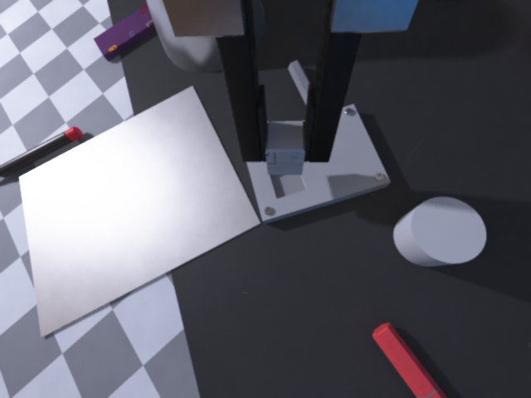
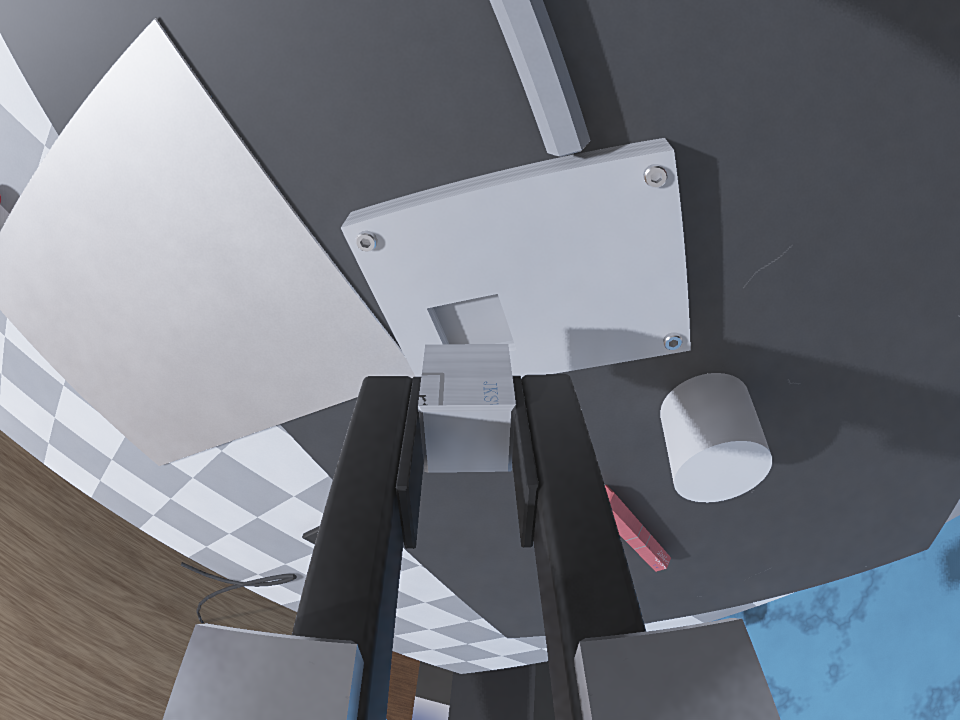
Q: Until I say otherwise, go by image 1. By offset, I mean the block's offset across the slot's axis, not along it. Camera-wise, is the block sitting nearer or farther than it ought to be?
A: farther
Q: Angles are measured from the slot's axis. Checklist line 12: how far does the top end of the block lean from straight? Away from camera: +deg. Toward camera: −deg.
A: 6.1°
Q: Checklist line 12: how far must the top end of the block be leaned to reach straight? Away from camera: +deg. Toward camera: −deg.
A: -6.1°
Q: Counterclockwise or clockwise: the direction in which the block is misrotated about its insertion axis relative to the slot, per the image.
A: clockwise
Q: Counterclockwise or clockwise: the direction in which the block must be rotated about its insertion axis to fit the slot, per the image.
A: counterclockwise
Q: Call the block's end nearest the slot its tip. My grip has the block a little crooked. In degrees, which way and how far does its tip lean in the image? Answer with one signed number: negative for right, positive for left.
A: 7.2°
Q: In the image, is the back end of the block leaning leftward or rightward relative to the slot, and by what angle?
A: Rightward, 7.2°
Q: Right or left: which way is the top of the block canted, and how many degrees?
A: Right, 7.2 degrees
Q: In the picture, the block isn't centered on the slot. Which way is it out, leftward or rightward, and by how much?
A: Rightward, 1.4 mm
